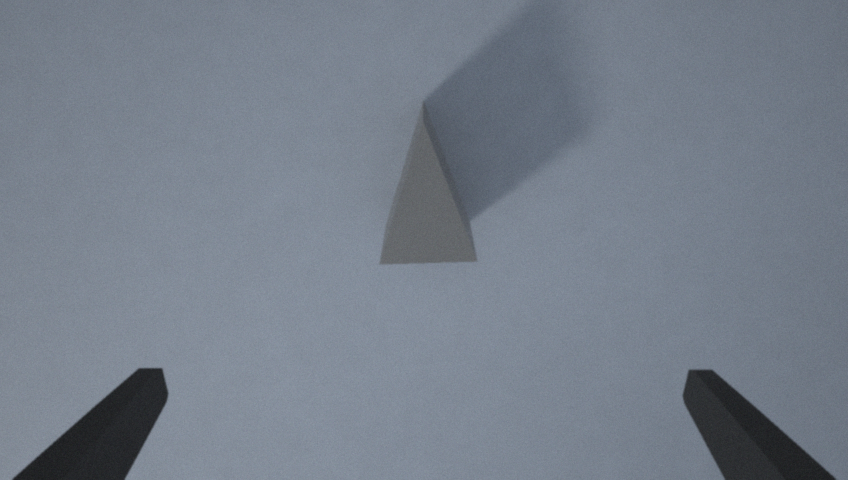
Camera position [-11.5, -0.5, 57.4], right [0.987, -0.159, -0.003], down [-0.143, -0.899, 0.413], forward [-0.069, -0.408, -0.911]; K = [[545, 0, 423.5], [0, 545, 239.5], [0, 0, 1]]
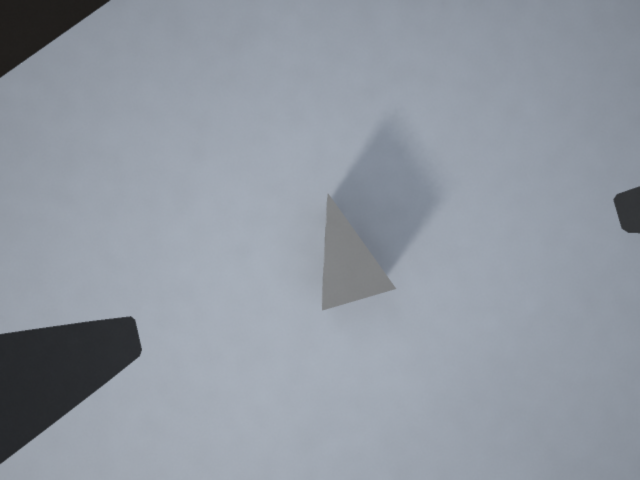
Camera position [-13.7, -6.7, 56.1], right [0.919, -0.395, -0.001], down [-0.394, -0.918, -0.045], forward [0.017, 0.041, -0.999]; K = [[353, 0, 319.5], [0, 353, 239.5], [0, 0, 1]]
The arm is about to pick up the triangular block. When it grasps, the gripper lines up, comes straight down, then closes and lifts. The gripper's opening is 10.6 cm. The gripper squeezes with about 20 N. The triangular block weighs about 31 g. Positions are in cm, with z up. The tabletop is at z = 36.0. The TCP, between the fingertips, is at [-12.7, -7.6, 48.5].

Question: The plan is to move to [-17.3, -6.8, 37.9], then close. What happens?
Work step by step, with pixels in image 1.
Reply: Open fingertips: [163, 200] and [442, 200]
Their height above the table: 1.9 cm
Way in: a finger hits the triangular block at [451, 227].
Answer: A finger hits the triangular block on the way in.

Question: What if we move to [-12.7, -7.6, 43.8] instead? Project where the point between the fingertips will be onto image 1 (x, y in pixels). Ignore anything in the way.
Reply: [425, 273]
